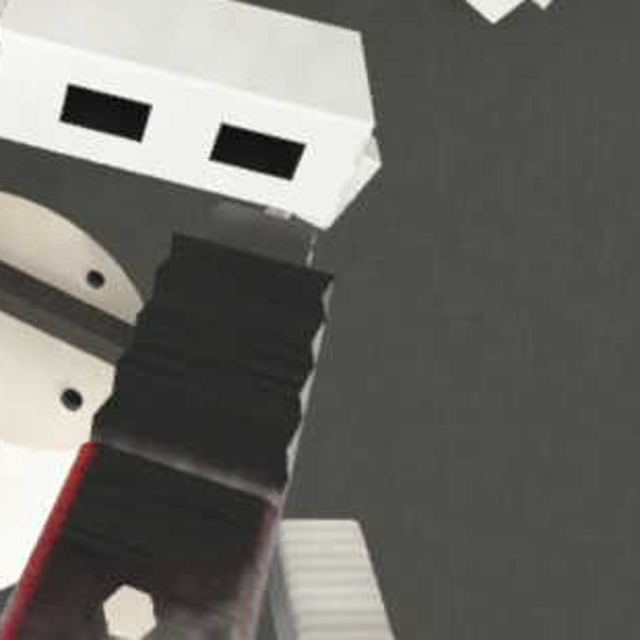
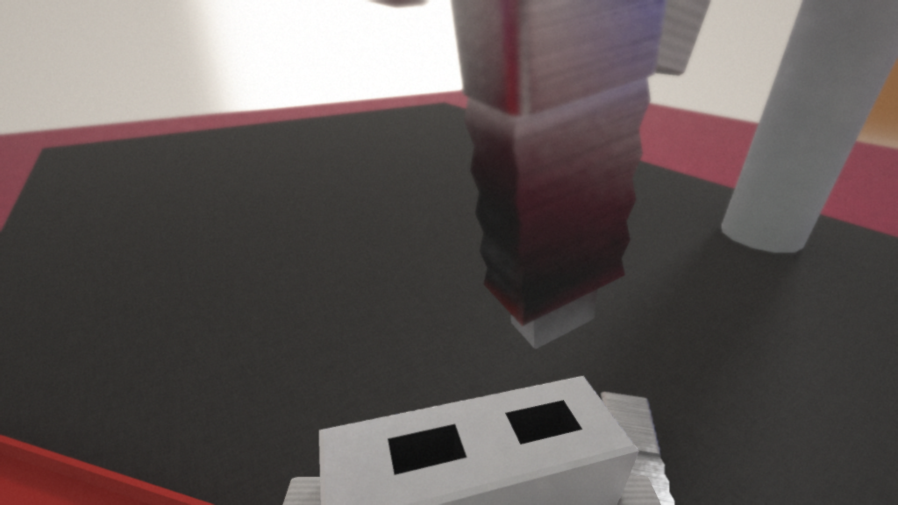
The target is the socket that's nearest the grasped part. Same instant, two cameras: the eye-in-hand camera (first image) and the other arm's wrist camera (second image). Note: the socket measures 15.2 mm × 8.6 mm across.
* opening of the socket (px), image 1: [256, 152]
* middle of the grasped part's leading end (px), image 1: [264, 232]
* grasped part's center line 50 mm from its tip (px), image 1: [169, 528]
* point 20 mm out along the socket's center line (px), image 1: [256, 228]
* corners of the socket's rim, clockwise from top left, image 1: [220, 121], [307, 143], [291, 181], [207, 160]
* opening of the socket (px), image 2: [543, 420]
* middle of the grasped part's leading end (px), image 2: [552, 322]
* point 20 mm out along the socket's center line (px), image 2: [557, 354]
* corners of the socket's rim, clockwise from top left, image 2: [504, 412], [563, 399], [582, 429], [520, 444]
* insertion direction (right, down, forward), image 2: [-0.03, 0.87, 0.49]
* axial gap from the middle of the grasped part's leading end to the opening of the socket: 25 mm
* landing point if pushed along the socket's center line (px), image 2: [535, 407]
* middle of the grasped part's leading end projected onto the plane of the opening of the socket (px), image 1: [264, 134]
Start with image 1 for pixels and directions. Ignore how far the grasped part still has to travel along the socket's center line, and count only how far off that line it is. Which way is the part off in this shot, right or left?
It's off to the right.
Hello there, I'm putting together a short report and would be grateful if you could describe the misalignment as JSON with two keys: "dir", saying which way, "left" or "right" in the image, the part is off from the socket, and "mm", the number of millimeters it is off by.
{"dir": "right", "mm": 1}
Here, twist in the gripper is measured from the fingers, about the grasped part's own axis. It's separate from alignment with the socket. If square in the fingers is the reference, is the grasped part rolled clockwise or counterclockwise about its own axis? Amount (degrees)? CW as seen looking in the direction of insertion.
counterclockwise, 1 deg
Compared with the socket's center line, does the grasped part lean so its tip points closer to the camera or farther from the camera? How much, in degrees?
closer, 1 deg
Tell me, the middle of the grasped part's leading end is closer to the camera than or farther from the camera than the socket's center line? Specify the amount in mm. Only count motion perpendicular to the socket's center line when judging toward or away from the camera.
closer, 4 mm
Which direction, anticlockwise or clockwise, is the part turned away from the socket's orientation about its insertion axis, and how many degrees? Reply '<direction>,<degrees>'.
anticlockwise,10
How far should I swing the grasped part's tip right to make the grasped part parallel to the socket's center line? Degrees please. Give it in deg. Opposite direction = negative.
-12
